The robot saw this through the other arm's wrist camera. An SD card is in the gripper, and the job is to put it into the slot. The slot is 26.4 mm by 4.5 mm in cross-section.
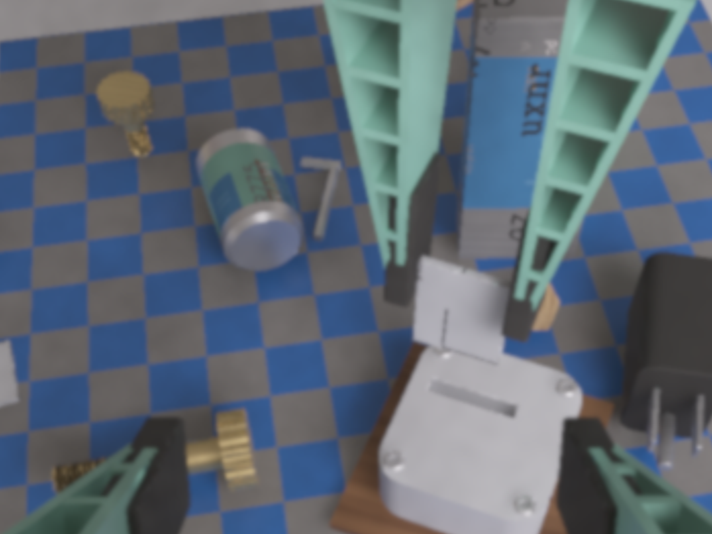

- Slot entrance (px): (472, 397)
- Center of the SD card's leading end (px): (456, 349)
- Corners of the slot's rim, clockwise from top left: (432, 377), (518, 405), (513, 417), (427, 389)
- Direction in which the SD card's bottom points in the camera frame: [-0.03, 0.52, 0.85]
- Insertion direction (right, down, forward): [0.01, 0.50, 0.86]
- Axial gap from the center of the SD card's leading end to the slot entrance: 23 mm
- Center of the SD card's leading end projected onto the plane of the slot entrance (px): (452, 395)
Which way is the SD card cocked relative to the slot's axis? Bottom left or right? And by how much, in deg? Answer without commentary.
Left, 2°
